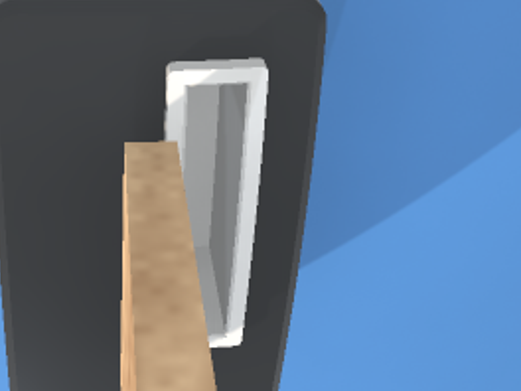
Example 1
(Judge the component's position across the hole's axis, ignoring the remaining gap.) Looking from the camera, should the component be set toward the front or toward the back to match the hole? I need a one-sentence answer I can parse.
It should be set toward the front.
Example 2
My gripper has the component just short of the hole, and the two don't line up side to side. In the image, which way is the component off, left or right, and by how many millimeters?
Left, 8.6 mm
